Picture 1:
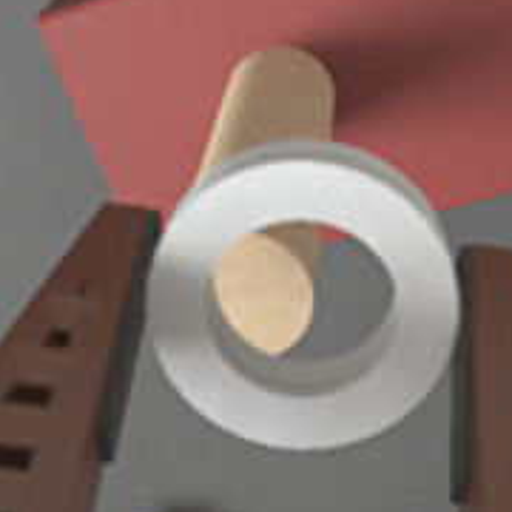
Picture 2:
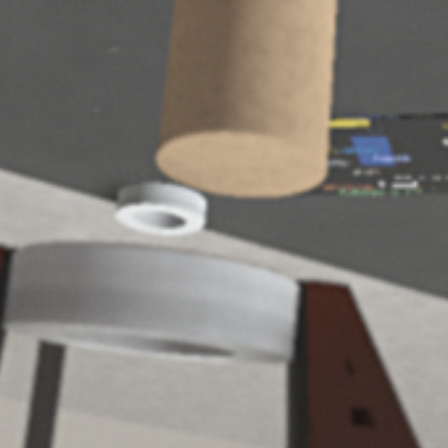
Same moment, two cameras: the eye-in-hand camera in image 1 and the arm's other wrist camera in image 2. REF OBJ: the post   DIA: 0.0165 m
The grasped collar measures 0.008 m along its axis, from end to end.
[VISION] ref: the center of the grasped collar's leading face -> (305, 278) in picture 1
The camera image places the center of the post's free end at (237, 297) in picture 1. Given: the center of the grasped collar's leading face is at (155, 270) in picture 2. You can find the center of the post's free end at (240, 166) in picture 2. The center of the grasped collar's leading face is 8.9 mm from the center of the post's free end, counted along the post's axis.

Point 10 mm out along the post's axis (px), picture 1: (226, 349)
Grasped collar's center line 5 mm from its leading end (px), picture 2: (149, 319)
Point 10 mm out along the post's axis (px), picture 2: (232, 265)
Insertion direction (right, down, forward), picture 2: [0.11, -0.93, 0.35]
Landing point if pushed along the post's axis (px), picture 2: (164, 188)
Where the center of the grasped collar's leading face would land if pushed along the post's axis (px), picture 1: (310, 236)
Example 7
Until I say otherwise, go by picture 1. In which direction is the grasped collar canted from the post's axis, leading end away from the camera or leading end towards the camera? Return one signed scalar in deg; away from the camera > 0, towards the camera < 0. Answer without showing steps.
7
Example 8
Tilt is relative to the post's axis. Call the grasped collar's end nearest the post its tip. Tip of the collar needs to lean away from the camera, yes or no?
No
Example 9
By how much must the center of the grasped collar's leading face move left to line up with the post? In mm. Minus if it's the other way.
6.6
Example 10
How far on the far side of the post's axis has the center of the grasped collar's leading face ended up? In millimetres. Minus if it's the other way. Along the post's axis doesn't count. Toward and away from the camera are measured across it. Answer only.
-9.0
